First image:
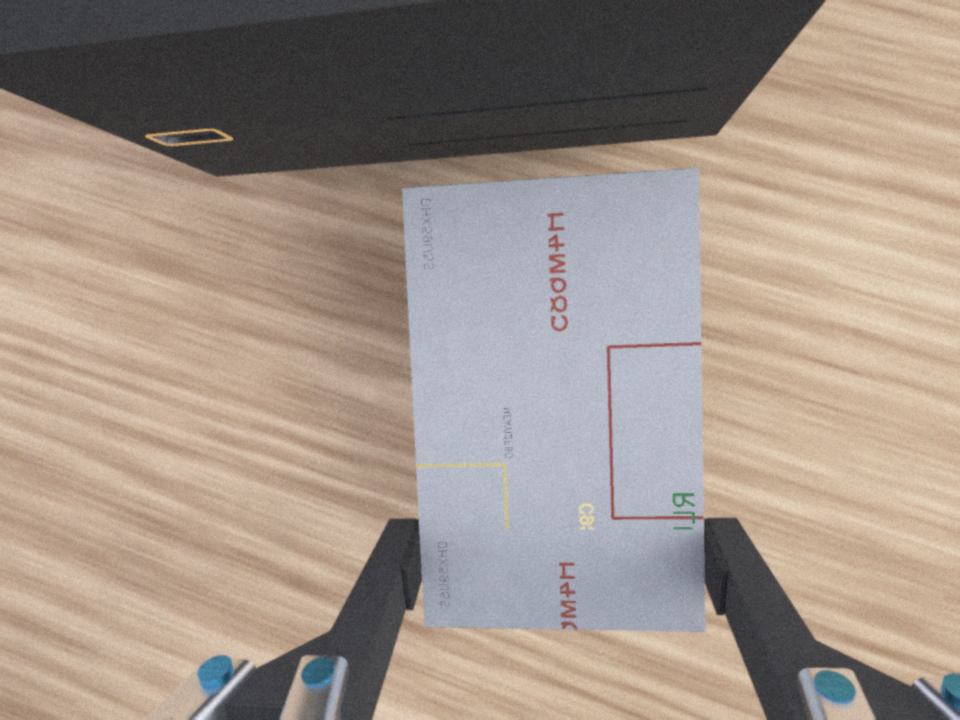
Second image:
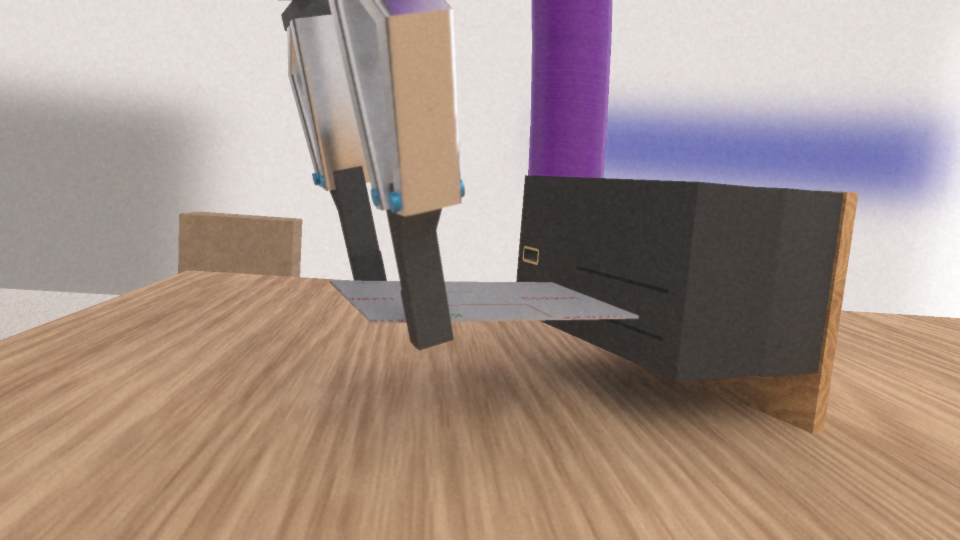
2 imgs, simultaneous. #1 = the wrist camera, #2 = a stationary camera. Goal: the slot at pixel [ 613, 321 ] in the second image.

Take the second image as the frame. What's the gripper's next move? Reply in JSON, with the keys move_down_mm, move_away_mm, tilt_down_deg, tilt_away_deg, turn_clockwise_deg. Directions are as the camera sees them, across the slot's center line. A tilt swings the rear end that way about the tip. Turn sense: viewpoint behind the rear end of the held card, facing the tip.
{"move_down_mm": 8.2, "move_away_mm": 2.1, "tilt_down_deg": 0, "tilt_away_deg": 0, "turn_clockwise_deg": -2}
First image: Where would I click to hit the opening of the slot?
(544, 133)
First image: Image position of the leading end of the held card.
(546, 178)
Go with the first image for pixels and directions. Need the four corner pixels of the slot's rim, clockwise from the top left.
(413, 143), (683, 119), (681, 122), (415, 145)
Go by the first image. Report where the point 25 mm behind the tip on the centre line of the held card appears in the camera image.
(550, 314)
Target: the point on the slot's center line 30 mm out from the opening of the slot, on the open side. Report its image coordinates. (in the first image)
(549, 286)
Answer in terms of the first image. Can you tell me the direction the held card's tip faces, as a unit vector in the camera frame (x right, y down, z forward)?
[-0.04, -1.00, -0.07]
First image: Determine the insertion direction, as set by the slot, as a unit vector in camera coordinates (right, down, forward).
[-0.04, -1.00, -0.07]
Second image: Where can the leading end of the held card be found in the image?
(591, 298)
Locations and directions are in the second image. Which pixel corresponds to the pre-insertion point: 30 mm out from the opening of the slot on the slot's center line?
(540, 322)
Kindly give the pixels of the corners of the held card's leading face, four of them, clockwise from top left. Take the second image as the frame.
(554, 283), (636, 314), (636, 317), (554, 285)
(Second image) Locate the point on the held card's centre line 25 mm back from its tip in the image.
(528, 298)
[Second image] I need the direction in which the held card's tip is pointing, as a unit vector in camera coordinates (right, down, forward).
[0.91, 0.02, 0.41]
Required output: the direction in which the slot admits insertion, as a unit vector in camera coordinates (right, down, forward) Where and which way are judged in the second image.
[0.91, 0.02, 0.41]
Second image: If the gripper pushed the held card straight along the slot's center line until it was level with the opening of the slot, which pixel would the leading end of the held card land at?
(616, 298)
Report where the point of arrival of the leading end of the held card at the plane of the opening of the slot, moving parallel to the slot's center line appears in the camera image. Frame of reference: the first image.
(544, 118)
